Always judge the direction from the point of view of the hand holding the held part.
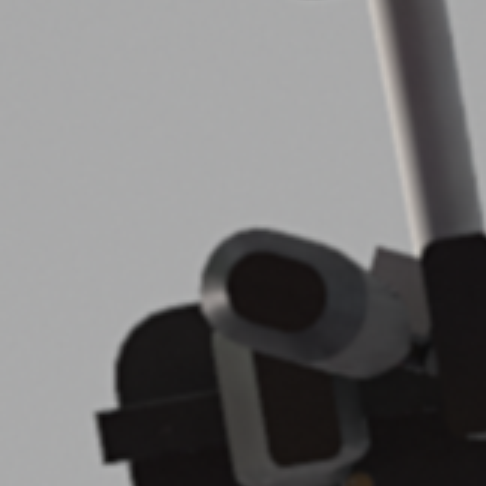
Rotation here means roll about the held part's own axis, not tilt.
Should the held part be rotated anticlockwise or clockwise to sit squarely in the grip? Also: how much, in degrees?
clockwise, 25.7°
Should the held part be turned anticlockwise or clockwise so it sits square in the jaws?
clockwise
